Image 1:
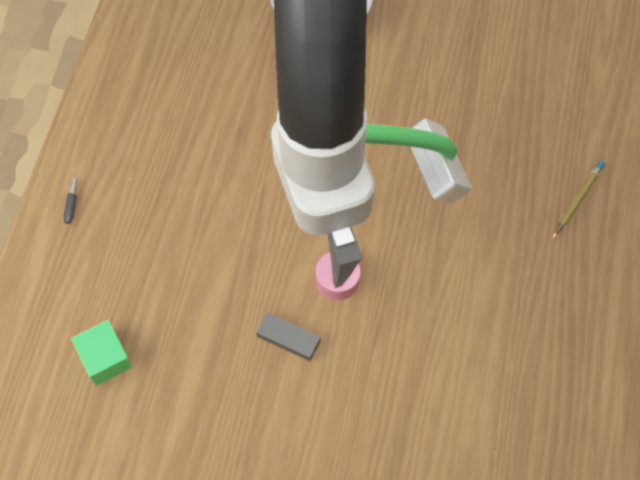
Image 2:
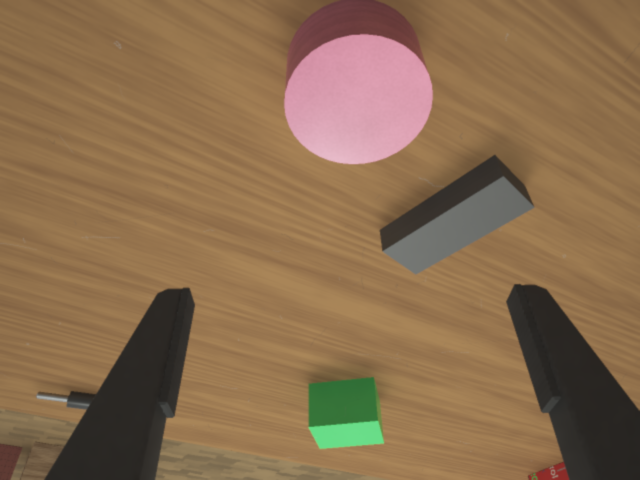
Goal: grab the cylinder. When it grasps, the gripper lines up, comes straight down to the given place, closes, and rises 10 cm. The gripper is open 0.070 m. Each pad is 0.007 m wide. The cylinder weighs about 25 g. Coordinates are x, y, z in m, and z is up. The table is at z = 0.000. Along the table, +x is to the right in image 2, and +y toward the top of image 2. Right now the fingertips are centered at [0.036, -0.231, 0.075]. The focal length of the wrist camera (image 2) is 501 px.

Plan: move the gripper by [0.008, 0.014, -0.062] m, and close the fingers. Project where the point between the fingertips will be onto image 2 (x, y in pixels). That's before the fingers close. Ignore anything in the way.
[371, 85]

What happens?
It's held firmly, and lifts cleanly.

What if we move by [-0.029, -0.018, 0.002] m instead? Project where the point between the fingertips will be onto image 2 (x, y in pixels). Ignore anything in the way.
[230, 343]

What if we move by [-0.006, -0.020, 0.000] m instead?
[323, 341]

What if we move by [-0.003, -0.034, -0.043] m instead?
[329, 247]

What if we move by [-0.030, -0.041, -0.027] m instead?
[247, 302]
